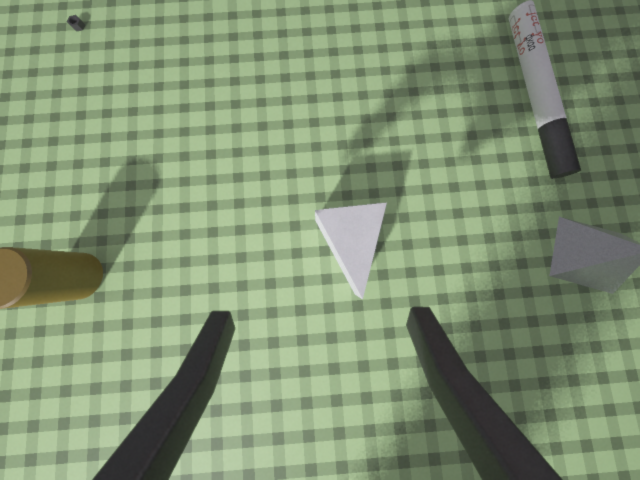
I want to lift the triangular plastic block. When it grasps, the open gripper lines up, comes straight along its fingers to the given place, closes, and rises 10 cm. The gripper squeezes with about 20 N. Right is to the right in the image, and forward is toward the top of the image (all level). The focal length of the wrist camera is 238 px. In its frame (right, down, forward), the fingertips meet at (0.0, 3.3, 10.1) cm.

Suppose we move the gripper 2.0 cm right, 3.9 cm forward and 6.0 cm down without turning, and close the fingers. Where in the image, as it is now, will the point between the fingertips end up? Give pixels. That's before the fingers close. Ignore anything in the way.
(349, 244)

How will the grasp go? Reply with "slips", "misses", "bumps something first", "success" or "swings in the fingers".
success

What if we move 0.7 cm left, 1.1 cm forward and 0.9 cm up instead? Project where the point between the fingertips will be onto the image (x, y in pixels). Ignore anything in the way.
(303, 293)

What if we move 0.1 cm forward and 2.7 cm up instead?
(321, 332)
